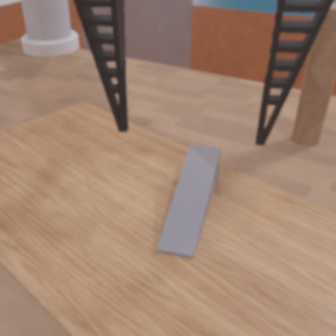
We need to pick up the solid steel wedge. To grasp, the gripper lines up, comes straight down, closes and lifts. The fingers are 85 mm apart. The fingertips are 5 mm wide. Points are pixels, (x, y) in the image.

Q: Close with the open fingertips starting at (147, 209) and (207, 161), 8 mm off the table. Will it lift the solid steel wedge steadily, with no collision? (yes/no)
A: no
